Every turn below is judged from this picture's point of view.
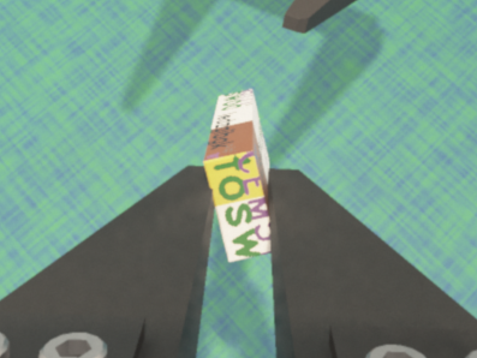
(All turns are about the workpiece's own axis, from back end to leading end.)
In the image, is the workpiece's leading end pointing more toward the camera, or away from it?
Away
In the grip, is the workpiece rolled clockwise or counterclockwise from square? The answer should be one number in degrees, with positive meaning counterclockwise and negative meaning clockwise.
15
